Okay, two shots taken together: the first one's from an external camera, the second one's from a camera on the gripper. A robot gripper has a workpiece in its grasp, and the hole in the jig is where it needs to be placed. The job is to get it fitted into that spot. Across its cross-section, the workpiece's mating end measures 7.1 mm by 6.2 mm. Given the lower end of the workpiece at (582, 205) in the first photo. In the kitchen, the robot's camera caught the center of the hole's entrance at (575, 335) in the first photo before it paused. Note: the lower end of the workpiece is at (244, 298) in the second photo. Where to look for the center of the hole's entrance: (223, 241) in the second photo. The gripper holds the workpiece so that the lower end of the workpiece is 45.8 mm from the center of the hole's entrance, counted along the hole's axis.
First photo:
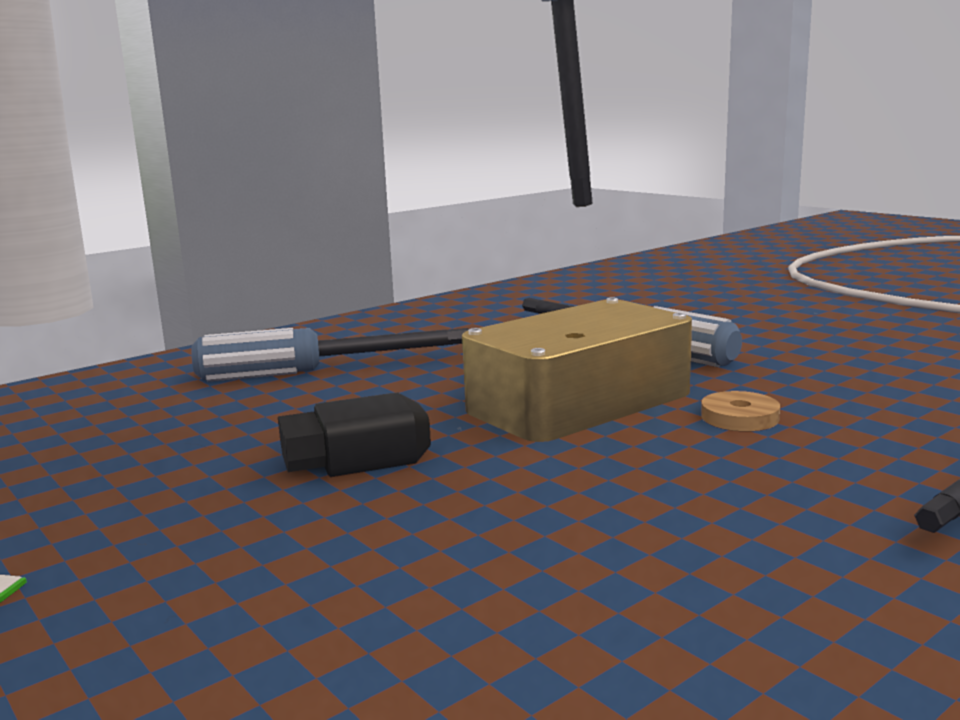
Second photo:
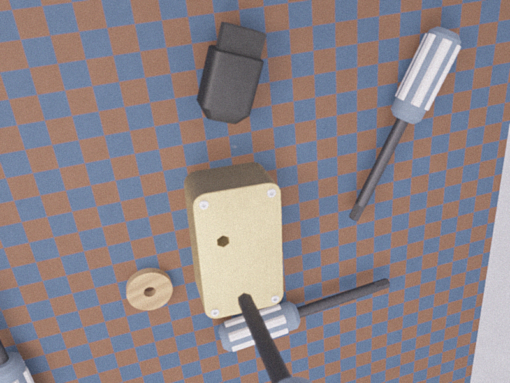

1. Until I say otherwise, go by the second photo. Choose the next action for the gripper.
Tilt the workpiece's tail end 9.1° further from the camera, pivoting on its leading end. Shift the workpiece 1.9 mm to the right and 2.6 mm nearer to the camera. Then guide it straight in.
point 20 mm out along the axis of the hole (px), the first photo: (574, 280)
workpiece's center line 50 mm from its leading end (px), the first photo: (567, 51)
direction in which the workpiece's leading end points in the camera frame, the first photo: [0.14, 0.91, 0.40]
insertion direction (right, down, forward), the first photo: [0.04, 0.96, 0.29]
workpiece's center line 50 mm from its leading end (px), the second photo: (274, 365)
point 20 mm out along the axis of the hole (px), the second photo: (232, 261)
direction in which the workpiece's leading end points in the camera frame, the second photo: [-0.24, -0.29, 0.93]
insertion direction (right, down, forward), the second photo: [-0.28, -0.42, 0.86]
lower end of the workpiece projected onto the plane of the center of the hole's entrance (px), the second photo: (221, 246)
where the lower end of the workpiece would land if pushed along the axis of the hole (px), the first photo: (583, 334)
